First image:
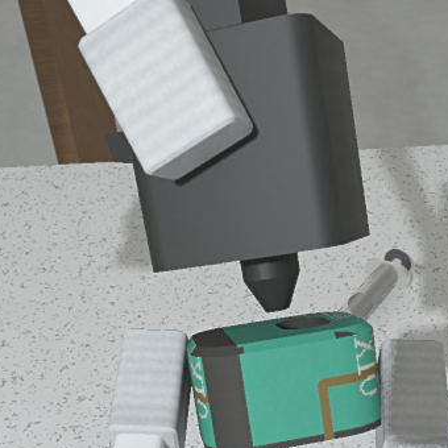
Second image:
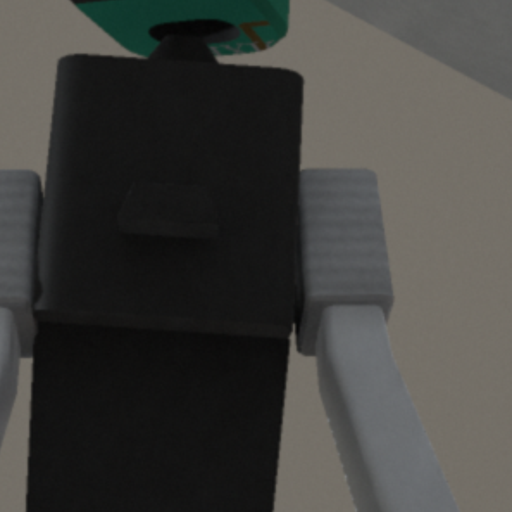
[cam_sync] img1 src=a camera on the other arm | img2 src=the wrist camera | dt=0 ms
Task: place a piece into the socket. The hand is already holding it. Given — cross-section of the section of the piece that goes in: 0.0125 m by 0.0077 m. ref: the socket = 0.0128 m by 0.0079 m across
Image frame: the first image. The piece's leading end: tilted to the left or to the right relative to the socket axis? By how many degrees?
Right, 1°

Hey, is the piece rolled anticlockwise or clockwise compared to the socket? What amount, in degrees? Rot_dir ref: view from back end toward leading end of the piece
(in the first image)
Clockwise, 24°

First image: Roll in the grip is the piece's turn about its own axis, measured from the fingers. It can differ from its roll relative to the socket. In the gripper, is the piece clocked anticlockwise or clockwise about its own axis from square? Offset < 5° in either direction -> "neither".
neither

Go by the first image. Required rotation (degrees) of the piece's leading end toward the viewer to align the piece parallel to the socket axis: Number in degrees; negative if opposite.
-1

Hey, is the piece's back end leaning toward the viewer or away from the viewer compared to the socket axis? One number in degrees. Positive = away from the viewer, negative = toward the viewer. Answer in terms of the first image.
1

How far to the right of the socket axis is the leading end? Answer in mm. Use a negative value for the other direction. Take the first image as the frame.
-4

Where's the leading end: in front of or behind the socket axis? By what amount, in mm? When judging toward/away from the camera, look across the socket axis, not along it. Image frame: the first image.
0 mm

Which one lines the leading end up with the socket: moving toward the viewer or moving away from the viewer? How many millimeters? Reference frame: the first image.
0 mm
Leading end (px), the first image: (277, 309)
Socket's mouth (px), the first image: (302, 323)
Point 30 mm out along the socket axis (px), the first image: (276, 127)
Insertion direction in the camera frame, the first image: [0.13, 0.97, 0.22]
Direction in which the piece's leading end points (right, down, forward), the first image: [0.15, 0.97, 0.20]
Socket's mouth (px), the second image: (194, 32)
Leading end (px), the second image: (184, 40)
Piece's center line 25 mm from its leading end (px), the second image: (171, 225)
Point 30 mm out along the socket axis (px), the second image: (176, 251)
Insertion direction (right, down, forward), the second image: [0.07, -0.97, 0.23]
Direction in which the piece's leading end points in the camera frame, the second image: [0.07, -0.96, 0.26]
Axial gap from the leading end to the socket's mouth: 3 mm
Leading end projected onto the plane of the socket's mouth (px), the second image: (186, 21)
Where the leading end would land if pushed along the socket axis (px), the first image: (280, 326)

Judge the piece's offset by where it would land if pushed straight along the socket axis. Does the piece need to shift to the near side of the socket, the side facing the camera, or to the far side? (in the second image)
far

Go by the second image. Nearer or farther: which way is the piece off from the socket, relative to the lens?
Nearer

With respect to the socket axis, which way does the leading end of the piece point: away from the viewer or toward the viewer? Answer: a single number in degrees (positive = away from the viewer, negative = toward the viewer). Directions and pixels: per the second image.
1
